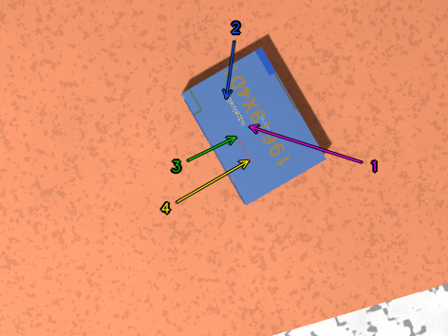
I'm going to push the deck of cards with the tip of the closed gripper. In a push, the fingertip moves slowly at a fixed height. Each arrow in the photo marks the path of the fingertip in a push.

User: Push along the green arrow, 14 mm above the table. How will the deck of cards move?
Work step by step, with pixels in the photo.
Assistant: The push goes from (188, 160) to (235, 137).
In the photo, it goes mostly right.
The center of mass is at (252, 126).
The push's line passes through the center of mass.
Pushing right, through the center of mass, slides it with almost no turn.
Answer: It slides along with almost no turn.
